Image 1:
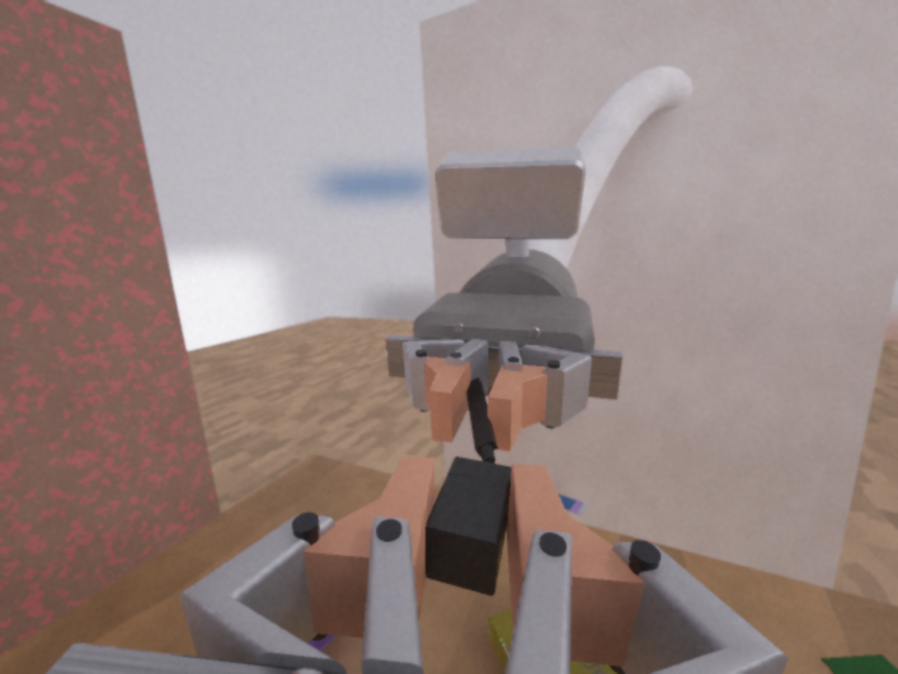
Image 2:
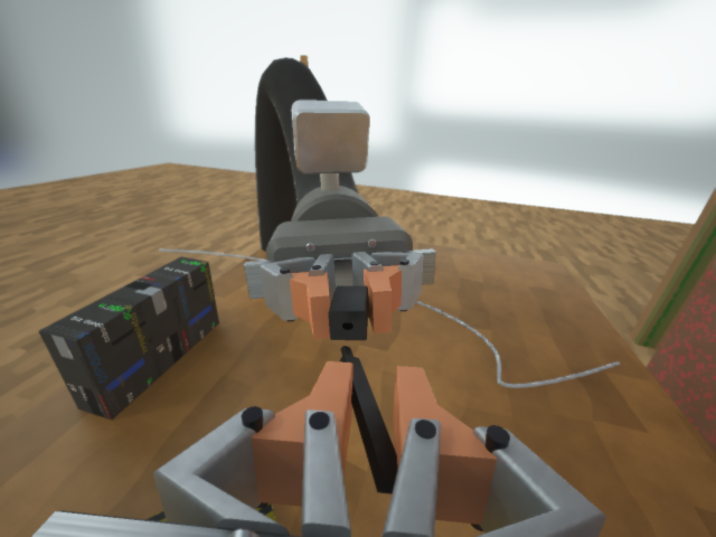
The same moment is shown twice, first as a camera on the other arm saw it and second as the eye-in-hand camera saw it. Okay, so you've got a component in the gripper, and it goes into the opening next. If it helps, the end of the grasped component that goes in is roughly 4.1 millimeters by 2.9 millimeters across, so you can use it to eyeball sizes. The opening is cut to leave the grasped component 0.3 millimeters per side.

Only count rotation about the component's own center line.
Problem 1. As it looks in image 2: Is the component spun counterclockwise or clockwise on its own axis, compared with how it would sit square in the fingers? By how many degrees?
27.4° clockwise
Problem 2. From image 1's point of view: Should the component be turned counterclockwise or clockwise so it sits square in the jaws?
clockwise
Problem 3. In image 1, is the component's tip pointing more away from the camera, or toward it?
toward
